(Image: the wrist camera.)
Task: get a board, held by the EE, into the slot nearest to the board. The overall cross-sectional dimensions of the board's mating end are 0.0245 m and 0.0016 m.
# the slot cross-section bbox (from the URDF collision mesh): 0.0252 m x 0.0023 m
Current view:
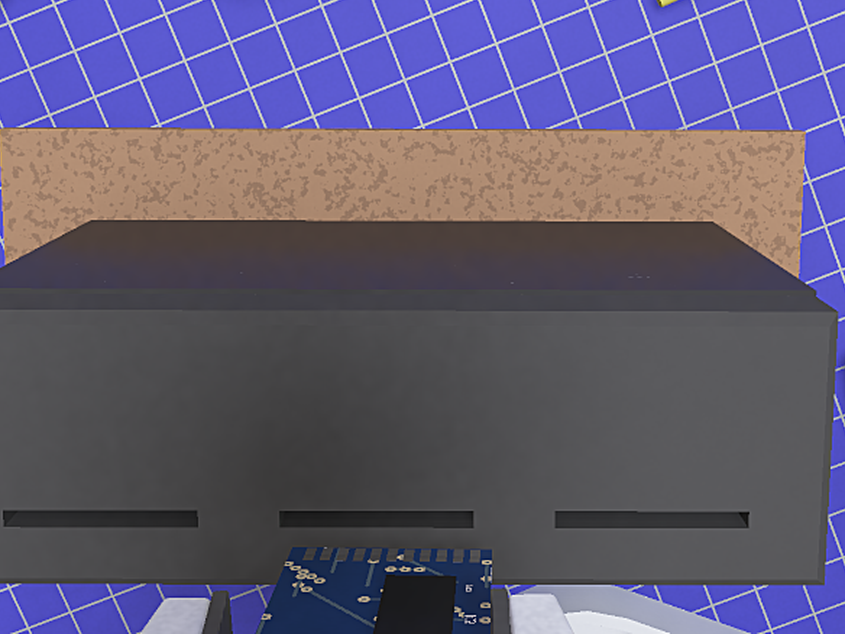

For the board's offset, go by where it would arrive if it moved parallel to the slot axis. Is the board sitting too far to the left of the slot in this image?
No
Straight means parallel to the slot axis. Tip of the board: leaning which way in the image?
Right
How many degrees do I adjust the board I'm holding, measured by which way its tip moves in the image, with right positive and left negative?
-3°
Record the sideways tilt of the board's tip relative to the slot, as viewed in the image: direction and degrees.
Right, 3°
